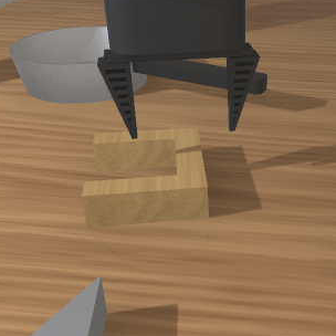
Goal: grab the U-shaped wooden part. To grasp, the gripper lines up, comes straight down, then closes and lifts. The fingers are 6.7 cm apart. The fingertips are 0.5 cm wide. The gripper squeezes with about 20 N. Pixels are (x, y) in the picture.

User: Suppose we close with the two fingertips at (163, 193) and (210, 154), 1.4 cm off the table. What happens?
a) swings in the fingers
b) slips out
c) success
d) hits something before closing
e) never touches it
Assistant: d
